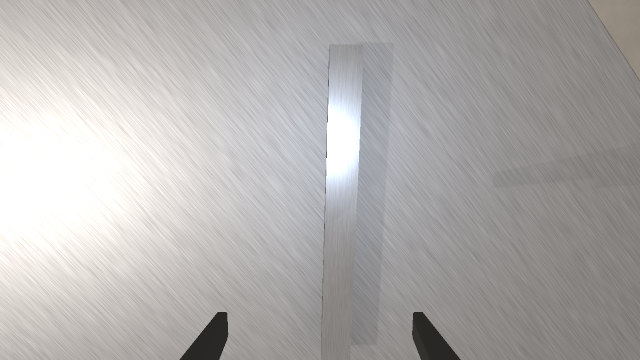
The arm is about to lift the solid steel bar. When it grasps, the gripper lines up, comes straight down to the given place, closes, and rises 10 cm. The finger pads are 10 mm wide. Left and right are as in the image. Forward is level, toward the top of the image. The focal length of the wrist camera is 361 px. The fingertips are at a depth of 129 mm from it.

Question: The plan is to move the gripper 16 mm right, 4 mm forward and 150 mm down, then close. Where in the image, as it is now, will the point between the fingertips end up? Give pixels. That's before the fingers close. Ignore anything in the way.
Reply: (341, 208)

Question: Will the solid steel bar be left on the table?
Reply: No.
